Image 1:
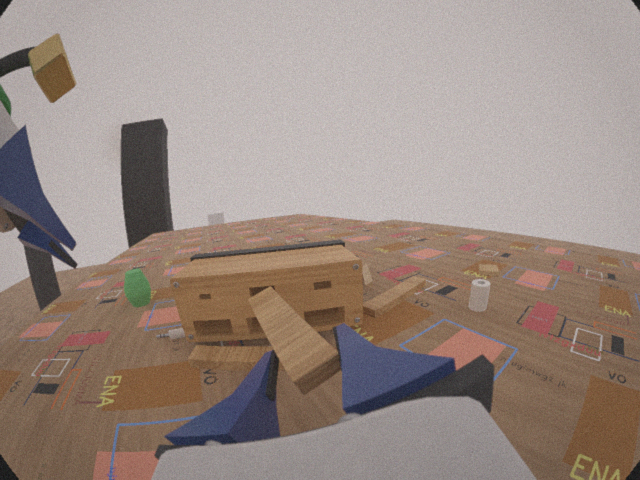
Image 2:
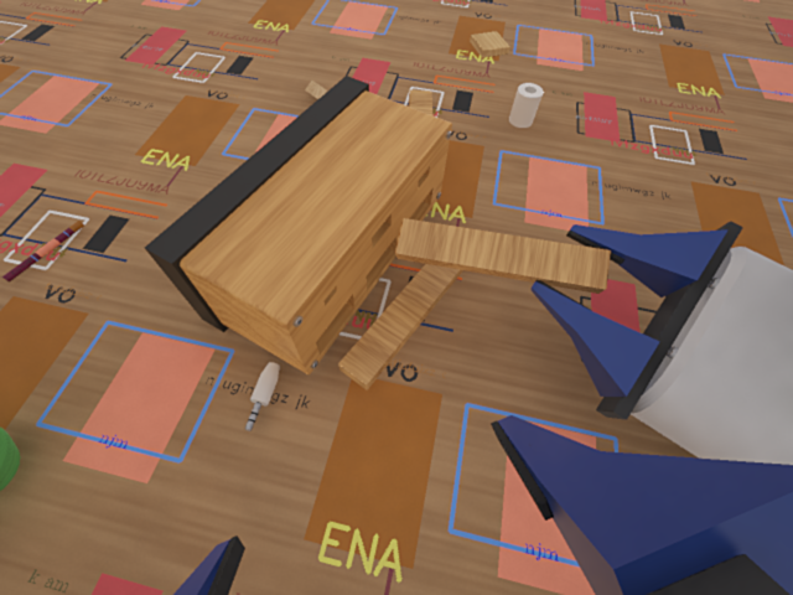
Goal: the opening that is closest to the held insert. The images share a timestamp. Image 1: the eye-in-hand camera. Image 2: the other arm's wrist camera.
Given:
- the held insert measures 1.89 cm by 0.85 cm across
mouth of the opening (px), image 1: [262, 292]
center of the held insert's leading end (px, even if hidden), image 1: [261, 297]
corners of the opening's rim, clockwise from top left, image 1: [248, 287], [274, 285], [275, 296], [250, 298]
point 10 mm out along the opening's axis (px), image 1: [261, 297]
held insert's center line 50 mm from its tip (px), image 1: [281, 324]
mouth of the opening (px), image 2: [382, 230]
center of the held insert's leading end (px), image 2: [399, 238]
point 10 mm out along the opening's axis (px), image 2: [398, 238]
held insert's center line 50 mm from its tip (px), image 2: [499, 255]
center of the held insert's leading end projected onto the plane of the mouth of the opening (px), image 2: [382, 230]
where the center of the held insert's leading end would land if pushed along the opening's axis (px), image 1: [262, 291]
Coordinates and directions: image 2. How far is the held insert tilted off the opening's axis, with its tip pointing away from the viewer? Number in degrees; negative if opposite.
-6
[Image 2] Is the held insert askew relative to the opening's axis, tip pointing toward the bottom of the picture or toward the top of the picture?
down
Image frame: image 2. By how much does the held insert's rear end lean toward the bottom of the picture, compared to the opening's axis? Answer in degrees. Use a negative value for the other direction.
-15
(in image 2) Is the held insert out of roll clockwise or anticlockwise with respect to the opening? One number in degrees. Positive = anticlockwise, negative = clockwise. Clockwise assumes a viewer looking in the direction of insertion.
20
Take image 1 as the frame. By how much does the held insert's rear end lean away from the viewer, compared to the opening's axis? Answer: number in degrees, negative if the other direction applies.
-9
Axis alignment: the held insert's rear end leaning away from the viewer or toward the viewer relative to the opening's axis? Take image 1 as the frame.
toward
